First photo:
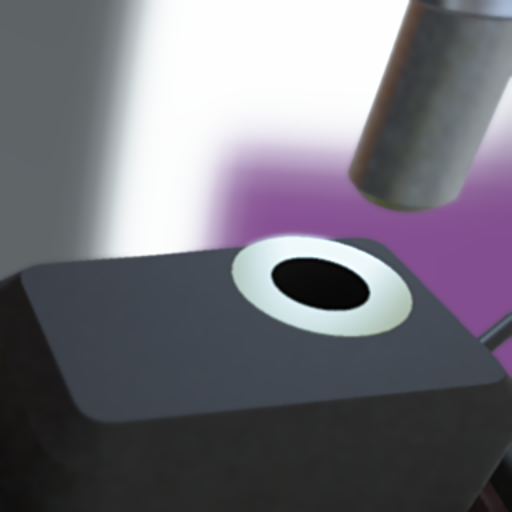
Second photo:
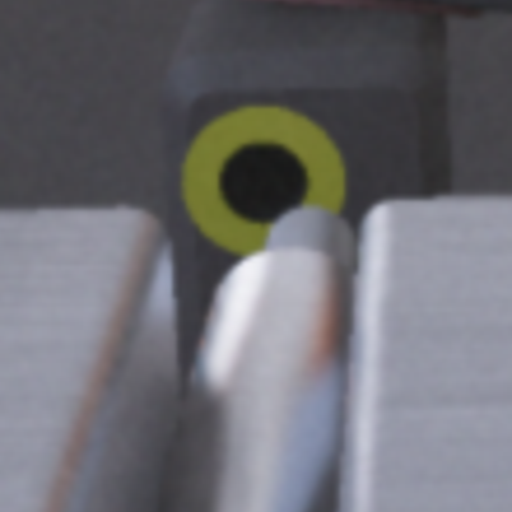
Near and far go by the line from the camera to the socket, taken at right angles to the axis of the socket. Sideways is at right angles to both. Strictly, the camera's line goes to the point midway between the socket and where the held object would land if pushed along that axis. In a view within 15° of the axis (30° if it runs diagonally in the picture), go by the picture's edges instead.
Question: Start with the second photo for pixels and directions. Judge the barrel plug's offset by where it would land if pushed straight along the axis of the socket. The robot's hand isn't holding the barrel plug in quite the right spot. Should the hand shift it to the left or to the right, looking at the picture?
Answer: It should shift it to the left.
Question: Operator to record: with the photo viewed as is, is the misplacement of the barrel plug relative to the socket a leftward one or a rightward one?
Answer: Rightward
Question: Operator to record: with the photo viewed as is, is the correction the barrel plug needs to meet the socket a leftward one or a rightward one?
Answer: Leftward
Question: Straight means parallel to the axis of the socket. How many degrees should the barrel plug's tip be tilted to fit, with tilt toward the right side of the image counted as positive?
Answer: -2°
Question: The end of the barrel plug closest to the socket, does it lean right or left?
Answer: It leans right.
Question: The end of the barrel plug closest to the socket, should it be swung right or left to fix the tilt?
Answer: It should be swung left.
